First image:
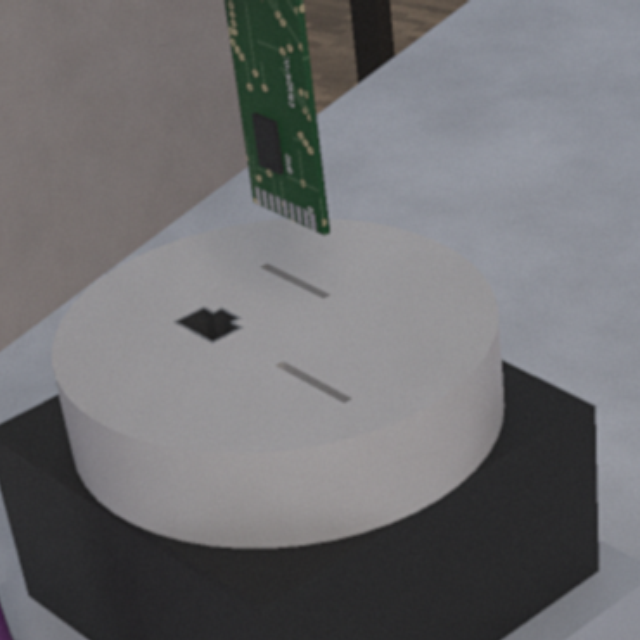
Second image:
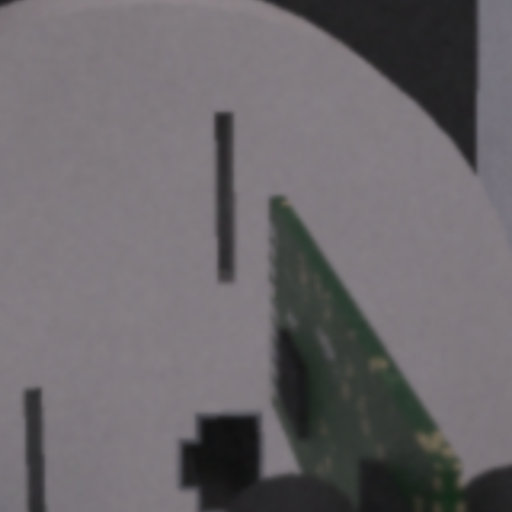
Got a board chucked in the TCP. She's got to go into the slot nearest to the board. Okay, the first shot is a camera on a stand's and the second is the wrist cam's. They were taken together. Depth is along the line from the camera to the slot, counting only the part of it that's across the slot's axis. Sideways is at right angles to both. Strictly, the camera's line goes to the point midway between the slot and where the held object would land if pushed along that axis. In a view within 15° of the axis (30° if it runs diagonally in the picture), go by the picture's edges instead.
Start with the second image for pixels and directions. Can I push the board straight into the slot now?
Yes. It's lined up and straight, so push it straight in.
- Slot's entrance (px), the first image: (313, 381)
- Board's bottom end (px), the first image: (291, 218)
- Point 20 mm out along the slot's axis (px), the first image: (301, 296)
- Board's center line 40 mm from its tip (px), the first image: (264, 17)
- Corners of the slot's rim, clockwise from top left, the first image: (274, 365), (282, 360), (352, 398), (344, 403)
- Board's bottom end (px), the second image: (277, 298)
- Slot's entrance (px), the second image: (225, 198)
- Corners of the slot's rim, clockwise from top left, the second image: (214, 112), (233, 111), (235, 283), (217, 284)
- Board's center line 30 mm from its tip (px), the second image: (342, 423)
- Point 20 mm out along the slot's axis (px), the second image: (250, 247)
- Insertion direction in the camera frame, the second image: [-0.02, -0.14, 0.99]
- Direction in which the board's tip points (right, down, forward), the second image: [-0.01, -0.14, 0.99]
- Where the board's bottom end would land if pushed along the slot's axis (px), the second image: (225, 198)
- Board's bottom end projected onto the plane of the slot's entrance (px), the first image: (313, 381)

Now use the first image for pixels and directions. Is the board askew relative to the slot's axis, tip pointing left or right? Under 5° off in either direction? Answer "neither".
neither
